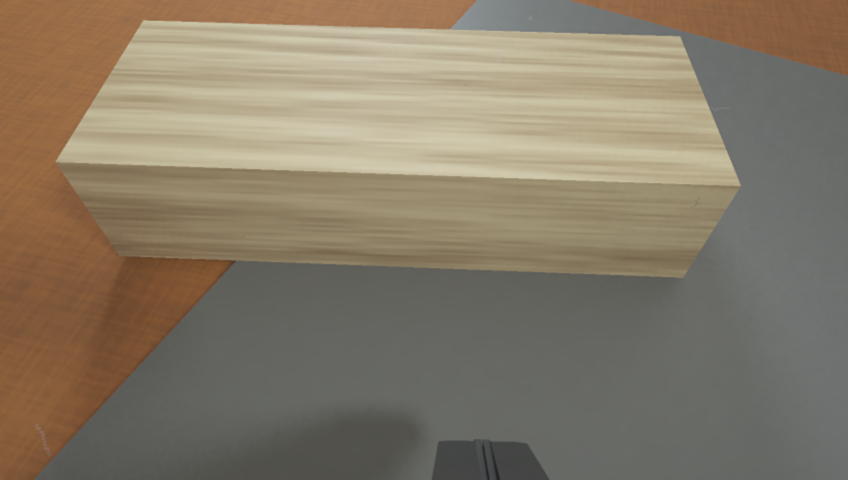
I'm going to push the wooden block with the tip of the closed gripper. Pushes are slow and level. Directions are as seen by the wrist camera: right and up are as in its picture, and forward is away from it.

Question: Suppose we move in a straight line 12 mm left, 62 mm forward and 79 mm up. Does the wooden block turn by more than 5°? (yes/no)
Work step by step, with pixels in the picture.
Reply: The push goes from [481, 451] to [417, 91].
In the picture, it goes mostly up.
The center of mass is at [403, 144]. Projected to the push's height, it's at [403, 127].
The push's line passes right of the center of mass.
Pushing up, right of the center of mass, turns it counterclockwise.
Answer: yes

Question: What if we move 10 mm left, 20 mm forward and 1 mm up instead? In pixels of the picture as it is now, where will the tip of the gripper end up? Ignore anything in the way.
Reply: [426, 409]

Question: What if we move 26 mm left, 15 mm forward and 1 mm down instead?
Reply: [342, 431]

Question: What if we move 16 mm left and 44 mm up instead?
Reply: [387, 196]
